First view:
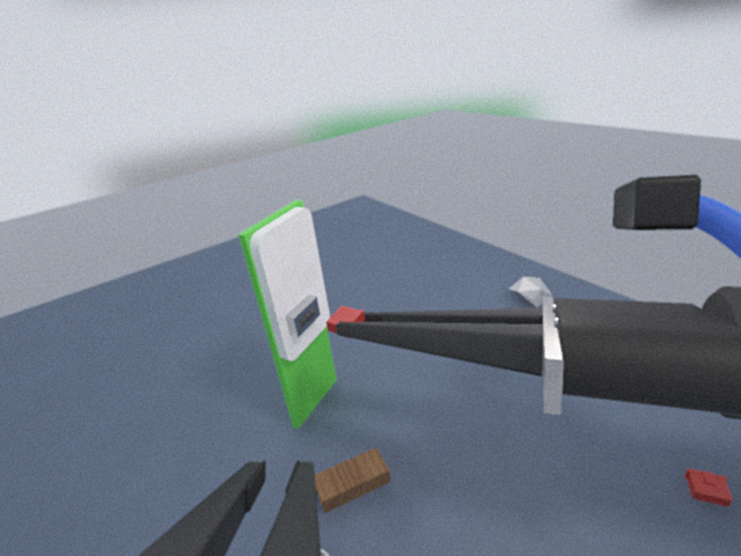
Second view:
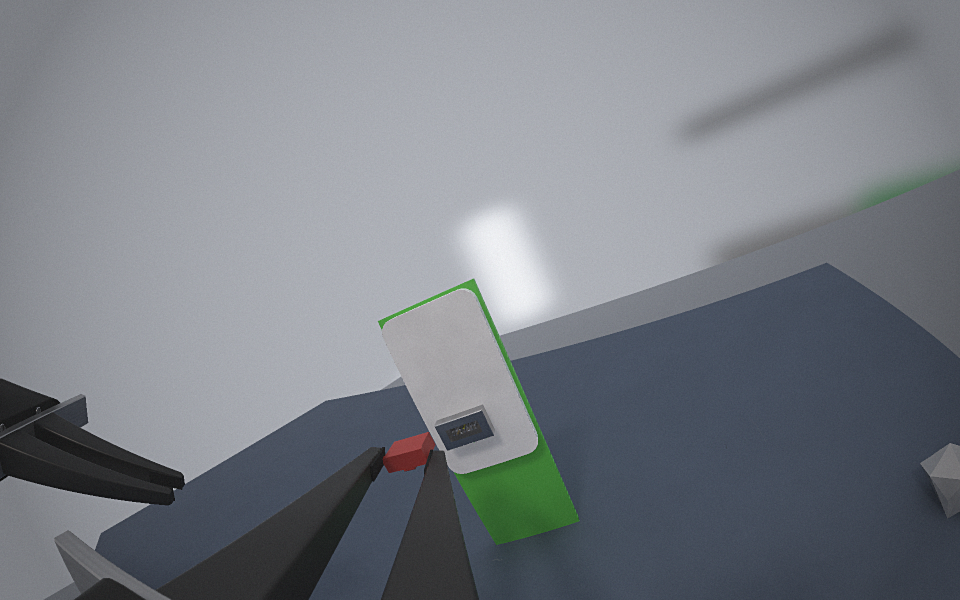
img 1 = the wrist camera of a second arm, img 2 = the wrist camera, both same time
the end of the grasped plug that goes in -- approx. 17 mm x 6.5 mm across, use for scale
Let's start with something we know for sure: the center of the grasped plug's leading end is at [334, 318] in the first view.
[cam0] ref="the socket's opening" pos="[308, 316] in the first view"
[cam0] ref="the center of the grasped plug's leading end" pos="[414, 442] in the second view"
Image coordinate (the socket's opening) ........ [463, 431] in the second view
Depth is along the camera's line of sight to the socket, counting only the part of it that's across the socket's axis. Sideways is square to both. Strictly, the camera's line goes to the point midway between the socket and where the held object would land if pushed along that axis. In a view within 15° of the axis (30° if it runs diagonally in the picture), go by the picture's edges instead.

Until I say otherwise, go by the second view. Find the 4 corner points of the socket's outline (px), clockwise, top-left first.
[445, 430], [477, 420], [482, 431], [451, 442]
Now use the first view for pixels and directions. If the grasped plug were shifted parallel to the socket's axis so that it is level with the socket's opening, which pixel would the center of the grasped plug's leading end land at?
[293, 308]
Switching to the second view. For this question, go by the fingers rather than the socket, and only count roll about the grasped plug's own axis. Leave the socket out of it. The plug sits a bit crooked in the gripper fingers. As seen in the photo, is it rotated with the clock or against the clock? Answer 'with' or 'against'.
against
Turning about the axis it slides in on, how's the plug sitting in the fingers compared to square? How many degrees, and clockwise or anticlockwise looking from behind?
23 degrees anticlockwise
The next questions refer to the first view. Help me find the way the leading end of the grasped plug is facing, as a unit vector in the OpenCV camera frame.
[-0.87, -0.18, 0.45]
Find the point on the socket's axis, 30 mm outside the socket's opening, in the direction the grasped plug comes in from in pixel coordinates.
[347, 326]
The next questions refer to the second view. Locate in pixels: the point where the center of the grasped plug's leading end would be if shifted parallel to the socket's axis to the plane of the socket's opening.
[430, 414]
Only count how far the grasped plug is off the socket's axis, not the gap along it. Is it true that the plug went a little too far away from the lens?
No
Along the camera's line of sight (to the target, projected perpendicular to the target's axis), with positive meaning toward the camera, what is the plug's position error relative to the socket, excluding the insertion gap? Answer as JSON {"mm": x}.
{"mm": 1.8}
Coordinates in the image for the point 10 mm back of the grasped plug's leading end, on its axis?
[407, 455]
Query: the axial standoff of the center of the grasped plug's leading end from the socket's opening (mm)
30.0 mm
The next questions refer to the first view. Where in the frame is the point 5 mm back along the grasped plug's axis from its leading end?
[341, 320]
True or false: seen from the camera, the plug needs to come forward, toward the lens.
False
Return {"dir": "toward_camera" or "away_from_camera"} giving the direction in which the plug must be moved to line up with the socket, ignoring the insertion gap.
{"dir": "away_from_camera"}
